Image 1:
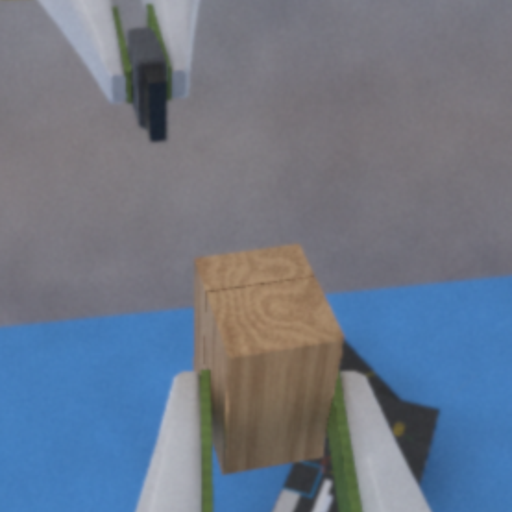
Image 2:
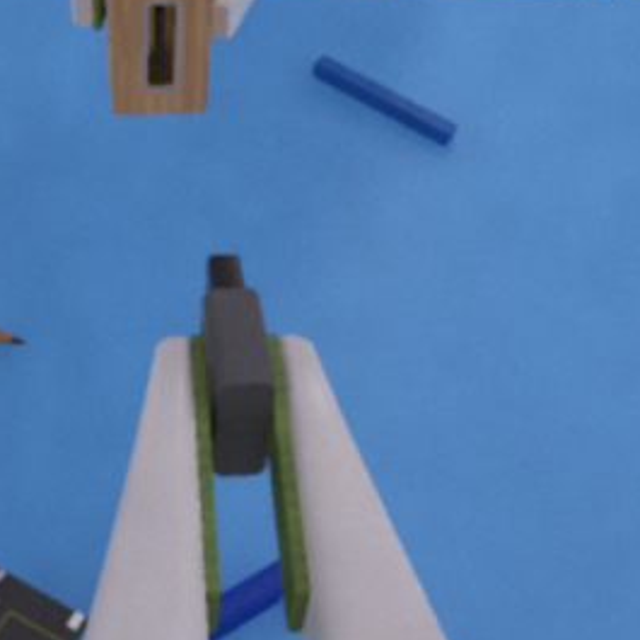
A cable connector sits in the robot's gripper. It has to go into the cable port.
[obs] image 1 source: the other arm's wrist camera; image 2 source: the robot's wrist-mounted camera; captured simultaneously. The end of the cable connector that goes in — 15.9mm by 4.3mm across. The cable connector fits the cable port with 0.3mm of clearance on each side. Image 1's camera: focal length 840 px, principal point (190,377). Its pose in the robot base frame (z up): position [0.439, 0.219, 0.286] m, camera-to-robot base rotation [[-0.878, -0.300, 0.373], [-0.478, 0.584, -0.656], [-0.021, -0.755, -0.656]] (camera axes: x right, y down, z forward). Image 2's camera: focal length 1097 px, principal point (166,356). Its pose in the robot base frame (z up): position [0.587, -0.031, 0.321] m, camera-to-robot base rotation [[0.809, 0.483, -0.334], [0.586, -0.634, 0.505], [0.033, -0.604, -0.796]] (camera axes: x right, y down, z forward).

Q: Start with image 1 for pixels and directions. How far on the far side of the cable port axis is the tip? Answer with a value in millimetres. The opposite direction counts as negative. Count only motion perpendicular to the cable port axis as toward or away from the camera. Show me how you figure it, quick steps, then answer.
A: Image 1: tip at (158,113), cable port at (242,314)
Image 2: tip at (219,297), cable port at (161,46)
Let g be the gap along the axis, d the offset away from image 1's camera, and s the offset to the right in image 1
s ≈ -1.5 mm
In image 1 it looks 51.4 mm out along the axis: 0.71 g - 0.7 d = 51.4
In image 2 it looks 34.7 mm out along the axis: 0.52 g + 0.76 d - 0.38 s = 34.7
Solving: g = 69.7 mm, d = -2.8 mm
Answer: -2.8
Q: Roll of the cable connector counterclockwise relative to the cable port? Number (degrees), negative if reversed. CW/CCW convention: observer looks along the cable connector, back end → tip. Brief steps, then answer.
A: Across its tip, its midline runs from (149,113) to (167,112)
Matched to the cable port, that would run from (149,114) to (167,112)
So it's rolled about 0°
Answer: 0
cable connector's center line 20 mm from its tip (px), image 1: (144,70)
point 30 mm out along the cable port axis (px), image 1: (205,218)
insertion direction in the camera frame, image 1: [0.21, 0.72, -0.67]
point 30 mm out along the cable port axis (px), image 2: (176,143)
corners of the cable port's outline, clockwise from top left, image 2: (148,5), (176,4), (173,85), (147,85)
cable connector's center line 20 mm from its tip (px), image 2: (238,402)
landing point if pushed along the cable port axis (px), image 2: (173,35)
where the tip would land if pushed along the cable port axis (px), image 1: (231,307)
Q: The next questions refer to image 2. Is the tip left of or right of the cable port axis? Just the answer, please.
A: right
